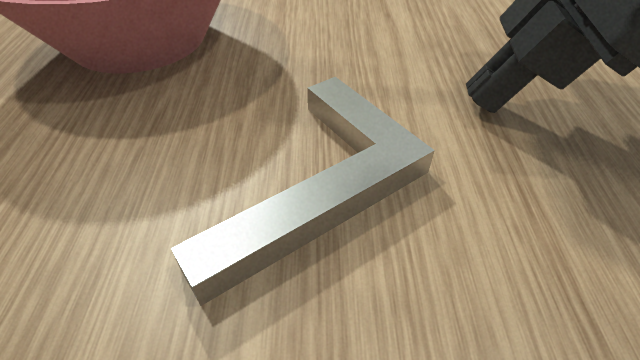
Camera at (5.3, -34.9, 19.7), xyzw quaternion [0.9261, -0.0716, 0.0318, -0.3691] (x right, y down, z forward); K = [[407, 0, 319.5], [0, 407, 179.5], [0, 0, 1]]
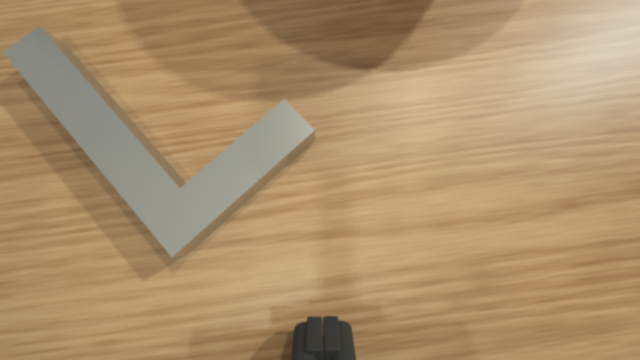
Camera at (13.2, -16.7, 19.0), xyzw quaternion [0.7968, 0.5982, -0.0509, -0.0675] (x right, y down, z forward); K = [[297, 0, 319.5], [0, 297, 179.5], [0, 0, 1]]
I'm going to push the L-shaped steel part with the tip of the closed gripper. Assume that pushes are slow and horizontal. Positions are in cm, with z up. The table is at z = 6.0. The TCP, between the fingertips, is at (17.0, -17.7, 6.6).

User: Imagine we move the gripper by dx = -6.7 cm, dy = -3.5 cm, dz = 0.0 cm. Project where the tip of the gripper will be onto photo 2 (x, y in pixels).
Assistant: (198, 197)

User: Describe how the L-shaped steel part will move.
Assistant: It slides along with almost no turn.

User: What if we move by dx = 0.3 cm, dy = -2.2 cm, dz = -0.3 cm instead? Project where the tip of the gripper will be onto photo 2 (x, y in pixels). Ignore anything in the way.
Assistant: (271, 357)

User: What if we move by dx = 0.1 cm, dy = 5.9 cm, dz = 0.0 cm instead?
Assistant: (467, 292)
